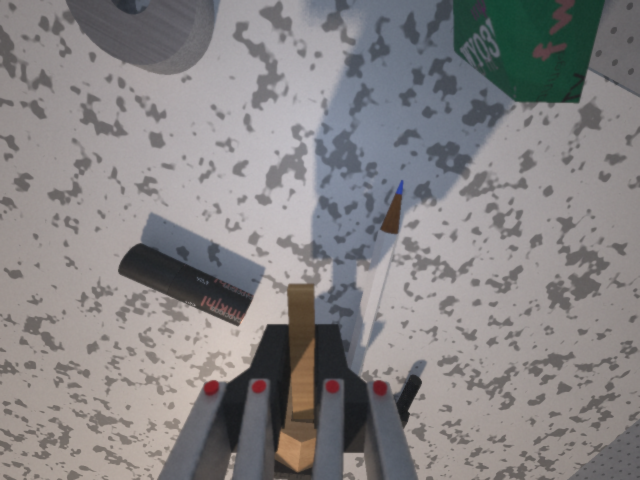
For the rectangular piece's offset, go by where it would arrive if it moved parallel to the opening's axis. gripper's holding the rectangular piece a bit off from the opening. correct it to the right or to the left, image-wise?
to the left

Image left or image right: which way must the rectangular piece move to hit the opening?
Image left

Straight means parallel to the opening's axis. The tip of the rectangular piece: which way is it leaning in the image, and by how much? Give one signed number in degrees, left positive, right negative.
-6.1°

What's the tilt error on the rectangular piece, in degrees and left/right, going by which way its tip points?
6.1° right

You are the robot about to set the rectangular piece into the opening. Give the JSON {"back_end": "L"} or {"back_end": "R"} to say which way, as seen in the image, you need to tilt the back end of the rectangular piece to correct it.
{"back_end": "R"}
